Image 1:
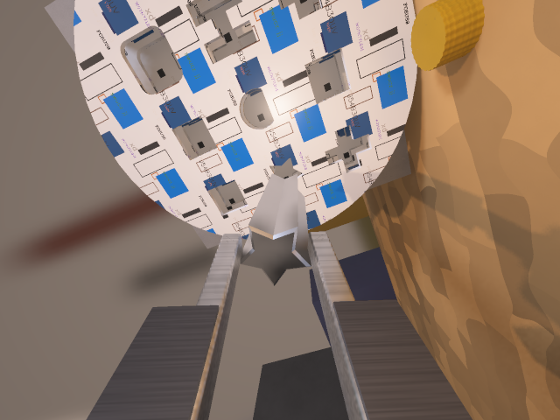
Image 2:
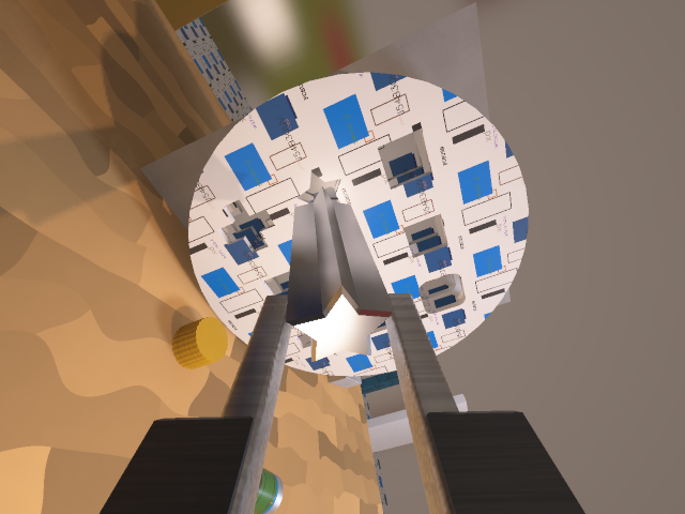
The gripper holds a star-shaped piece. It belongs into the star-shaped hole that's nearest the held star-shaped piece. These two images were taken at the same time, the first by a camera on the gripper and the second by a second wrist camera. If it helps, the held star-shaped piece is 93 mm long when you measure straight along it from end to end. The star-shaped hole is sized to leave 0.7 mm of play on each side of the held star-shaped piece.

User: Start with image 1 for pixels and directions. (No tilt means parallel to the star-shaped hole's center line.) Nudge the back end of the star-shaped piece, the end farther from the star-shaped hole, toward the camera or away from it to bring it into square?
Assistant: Away from it

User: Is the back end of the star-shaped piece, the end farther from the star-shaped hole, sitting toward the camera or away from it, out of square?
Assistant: Toward the camera

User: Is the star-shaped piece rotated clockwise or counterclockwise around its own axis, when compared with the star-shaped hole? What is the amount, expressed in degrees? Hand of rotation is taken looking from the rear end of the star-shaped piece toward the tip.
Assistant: clockwise, 22°

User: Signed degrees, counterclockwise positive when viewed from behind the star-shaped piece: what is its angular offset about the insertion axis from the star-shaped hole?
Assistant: -22

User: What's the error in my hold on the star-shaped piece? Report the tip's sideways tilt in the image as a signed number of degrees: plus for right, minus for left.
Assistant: 4°

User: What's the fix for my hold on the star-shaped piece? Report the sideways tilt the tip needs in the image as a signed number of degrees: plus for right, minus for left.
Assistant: -4°

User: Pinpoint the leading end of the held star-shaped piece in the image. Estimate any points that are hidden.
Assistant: (284, 189)

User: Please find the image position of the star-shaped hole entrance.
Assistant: (285, 175)

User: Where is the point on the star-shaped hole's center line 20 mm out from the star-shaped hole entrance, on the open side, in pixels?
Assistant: (286, 181)

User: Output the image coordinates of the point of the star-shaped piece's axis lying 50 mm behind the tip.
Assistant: (280, 215)

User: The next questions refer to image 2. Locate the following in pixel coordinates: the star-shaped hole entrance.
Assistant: (321, 195)

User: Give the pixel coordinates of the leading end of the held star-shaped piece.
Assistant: (323, 213)

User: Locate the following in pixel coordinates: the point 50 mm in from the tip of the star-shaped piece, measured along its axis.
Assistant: (330, 257)

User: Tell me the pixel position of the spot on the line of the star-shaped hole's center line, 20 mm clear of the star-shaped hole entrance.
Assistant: (321, 204)

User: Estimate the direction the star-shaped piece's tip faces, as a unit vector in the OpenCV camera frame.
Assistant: [-0.12, -0.52, 0.84]

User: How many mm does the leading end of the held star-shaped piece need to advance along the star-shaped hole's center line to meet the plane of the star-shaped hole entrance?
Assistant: Hard to tell from this far: about 22 to 44 mm. A closer look would settle it.

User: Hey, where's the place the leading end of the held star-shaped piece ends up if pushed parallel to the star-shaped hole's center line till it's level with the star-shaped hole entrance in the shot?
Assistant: (324, 194)

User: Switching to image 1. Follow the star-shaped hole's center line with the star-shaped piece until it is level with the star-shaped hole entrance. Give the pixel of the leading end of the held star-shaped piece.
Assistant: (283, 176)
